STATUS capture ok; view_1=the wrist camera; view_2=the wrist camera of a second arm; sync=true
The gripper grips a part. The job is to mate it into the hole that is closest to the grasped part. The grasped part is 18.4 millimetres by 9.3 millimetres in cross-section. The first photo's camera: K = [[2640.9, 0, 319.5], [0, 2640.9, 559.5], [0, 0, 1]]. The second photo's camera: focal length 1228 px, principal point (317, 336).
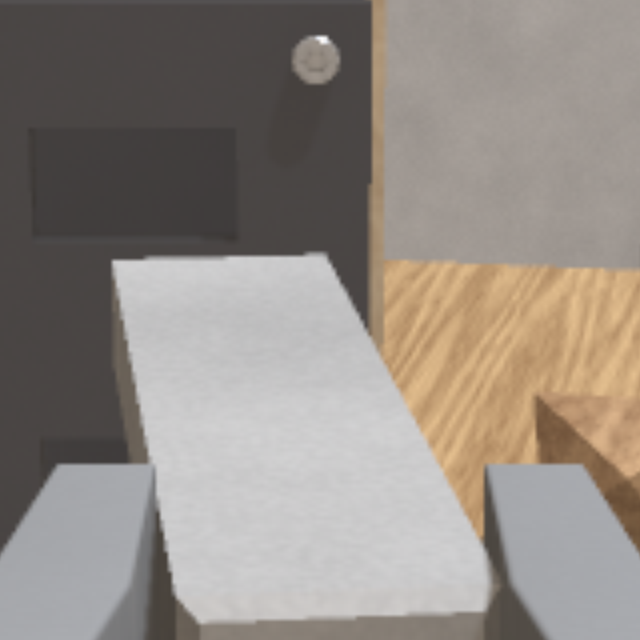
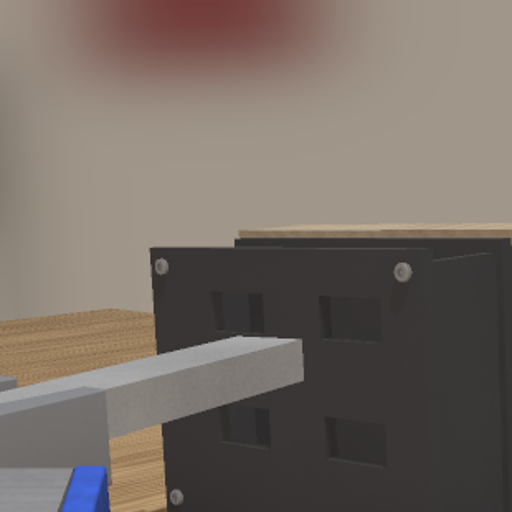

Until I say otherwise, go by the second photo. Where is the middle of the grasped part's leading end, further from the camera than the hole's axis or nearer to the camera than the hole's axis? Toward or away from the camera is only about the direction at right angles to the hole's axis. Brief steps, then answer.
Tip at (273, 357), hole at (349, 319)
Gap along the axis ≈ 38.7 mm
Pushed straight in, it lands at (380, 334)
Its miss has a component of 26.9 px nearer to the camera
Scale that way ≈ 3.0 px/mm
Offset = 26.9 / 3.0 = 9.0 mm
Answer: Nearer

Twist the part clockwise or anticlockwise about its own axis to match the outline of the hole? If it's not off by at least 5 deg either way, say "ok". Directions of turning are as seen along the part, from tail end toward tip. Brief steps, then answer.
Across its tip, its midline runs from (272, 342) to (274, 372)
Matched to the hole, that would run from (272, 342) to (274, 372)
So it's rolled about 0°
Answer: ok

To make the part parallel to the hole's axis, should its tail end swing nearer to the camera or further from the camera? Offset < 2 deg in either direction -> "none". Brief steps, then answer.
If it were straight, the part would be seen about 45° from end-on
It's seen about 39° from end-on
Its tail end leans 45 - 39 = 6° nearer to the camera, so its tip points further from the camera
Answer: Further
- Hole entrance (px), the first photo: (134, 185)
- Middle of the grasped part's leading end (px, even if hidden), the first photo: (218, 306)
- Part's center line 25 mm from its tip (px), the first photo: (244, 382)
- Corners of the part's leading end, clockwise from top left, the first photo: (125, 270), (310, 265), (310, 342), (127, 348)
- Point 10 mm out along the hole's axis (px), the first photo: (127, 204)
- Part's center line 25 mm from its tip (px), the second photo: (202, 376)
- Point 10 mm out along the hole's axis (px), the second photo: (324, 324)
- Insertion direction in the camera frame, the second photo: [0.67, -0.13, 0.73]
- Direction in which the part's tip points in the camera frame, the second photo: [0.58, -0.15, 0.80]
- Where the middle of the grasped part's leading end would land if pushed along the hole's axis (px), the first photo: (232, 219)
